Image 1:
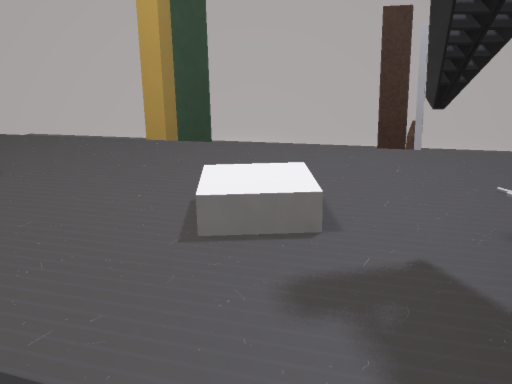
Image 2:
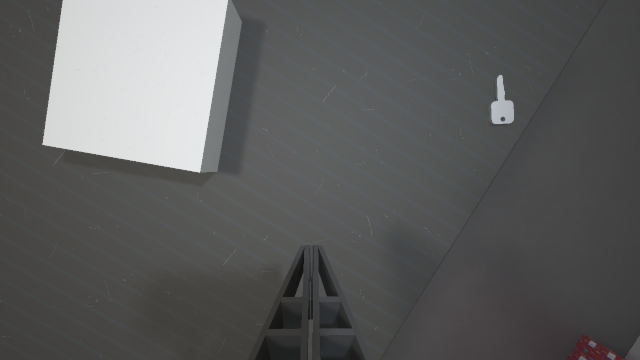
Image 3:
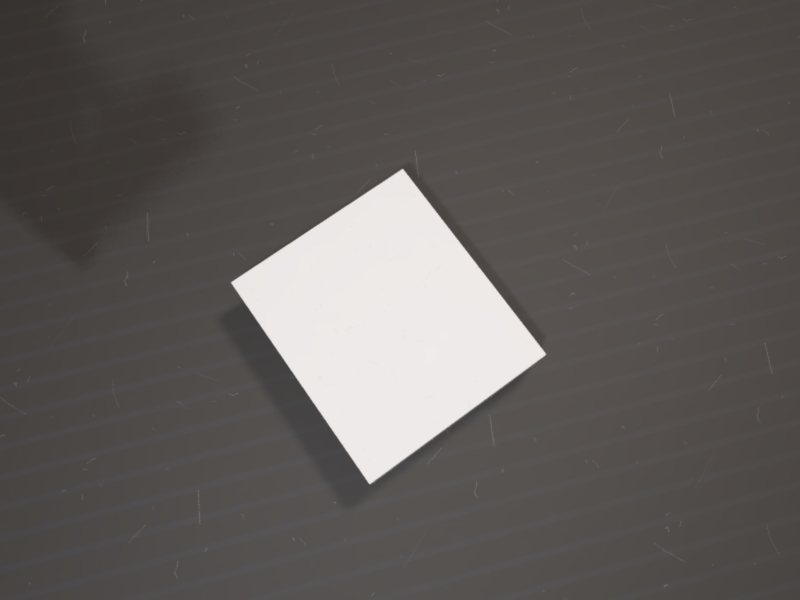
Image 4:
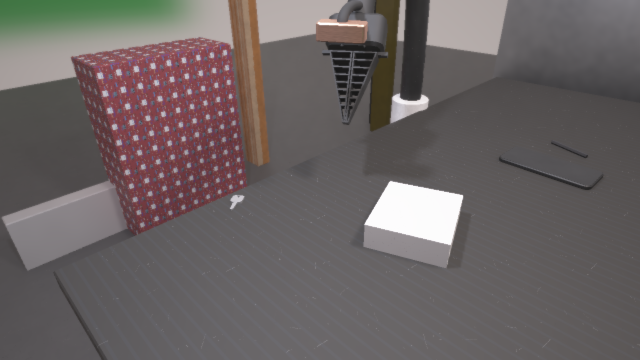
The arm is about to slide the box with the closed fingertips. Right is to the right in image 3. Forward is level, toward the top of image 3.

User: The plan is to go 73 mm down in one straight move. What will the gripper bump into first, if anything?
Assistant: Nothing
